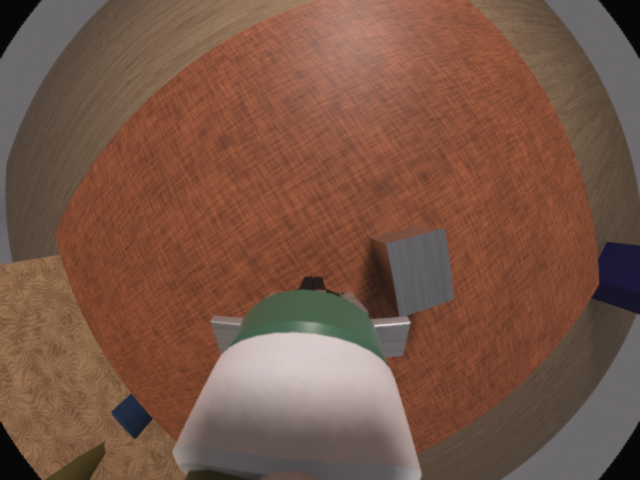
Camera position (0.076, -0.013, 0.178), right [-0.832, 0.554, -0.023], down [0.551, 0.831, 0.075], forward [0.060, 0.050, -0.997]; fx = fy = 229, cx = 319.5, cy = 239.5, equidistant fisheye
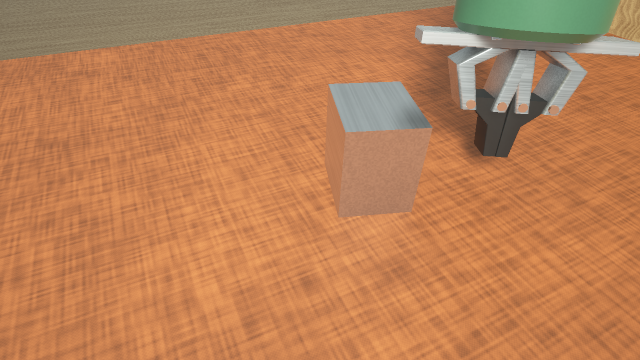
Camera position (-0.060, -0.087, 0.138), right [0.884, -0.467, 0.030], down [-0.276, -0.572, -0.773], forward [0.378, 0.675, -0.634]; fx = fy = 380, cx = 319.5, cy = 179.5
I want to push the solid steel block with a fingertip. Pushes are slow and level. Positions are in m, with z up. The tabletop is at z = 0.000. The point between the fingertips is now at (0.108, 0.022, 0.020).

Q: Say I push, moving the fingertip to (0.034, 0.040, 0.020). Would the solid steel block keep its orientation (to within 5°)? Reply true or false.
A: false

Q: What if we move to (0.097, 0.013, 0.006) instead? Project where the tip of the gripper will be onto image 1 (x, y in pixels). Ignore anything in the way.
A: (320, 265)

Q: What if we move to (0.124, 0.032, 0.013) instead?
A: (305, 306)

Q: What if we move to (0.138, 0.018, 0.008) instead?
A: (281, 299)
